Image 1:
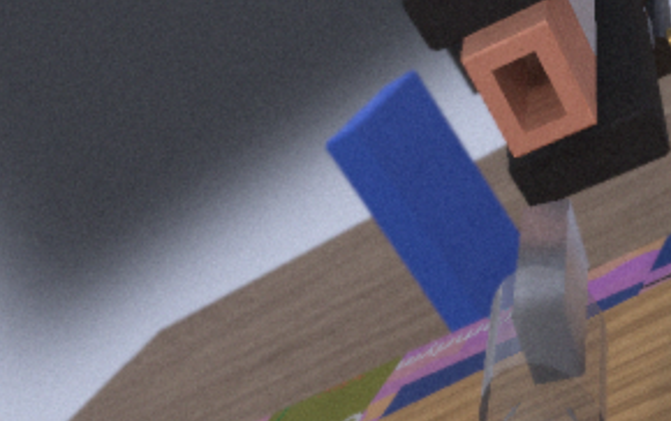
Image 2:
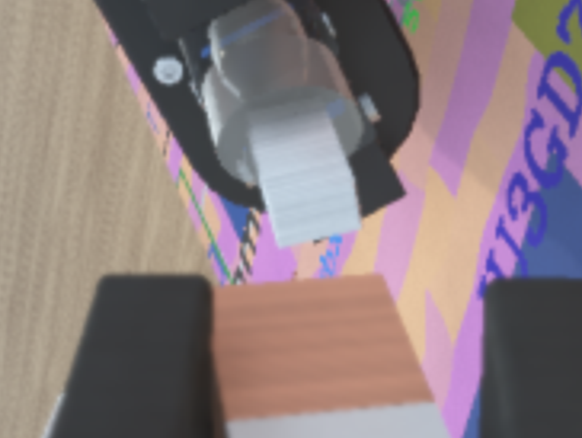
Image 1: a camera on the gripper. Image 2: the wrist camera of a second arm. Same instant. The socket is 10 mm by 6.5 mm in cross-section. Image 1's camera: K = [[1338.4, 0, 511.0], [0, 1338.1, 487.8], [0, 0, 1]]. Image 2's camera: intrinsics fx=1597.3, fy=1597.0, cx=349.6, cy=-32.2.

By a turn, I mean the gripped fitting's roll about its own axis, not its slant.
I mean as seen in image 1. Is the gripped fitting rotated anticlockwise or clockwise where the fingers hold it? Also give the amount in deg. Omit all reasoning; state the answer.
16.5 degrees anticlockwise

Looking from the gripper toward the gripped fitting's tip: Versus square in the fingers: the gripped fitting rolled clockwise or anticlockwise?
Anticlockwise

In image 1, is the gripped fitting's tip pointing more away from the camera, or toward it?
Away
